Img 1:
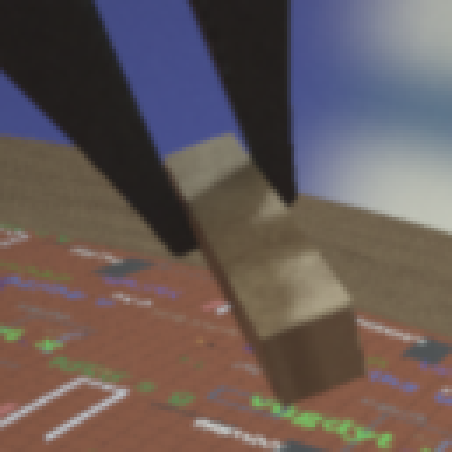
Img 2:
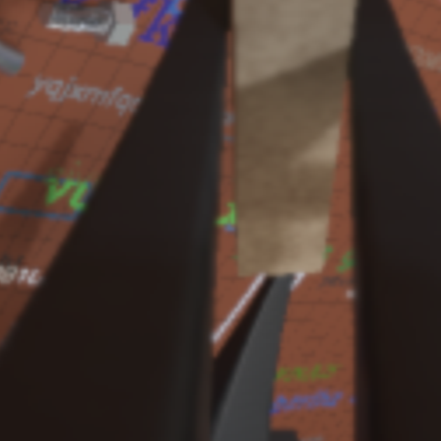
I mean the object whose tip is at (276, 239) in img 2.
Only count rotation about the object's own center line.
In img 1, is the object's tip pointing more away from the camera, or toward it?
Toward
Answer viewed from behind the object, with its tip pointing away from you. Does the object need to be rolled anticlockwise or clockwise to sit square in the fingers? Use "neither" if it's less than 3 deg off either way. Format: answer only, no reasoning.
Clockwise
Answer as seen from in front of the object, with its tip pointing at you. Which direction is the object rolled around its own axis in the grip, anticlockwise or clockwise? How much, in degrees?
Clockwise, 5 deg
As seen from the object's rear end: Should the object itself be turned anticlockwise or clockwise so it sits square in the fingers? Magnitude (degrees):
Clockwise, 5 deg
